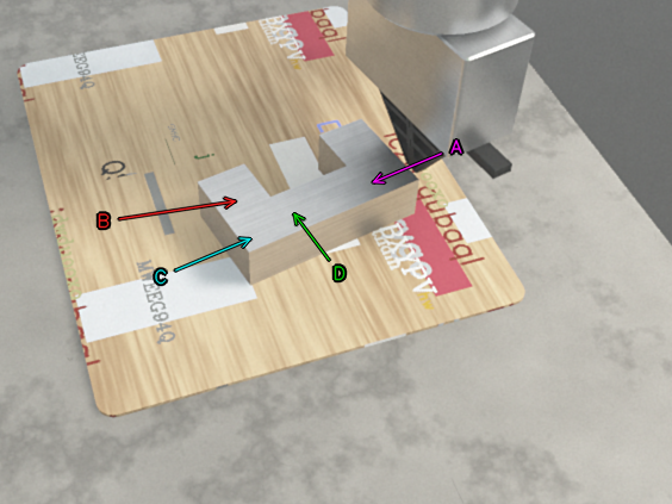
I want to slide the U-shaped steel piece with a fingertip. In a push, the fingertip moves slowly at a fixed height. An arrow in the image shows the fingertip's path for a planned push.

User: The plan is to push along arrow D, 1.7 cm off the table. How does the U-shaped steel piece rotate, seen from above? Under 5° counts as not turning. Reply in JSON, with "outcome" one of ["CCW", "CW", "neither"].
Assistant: {"outcome": "CW"}
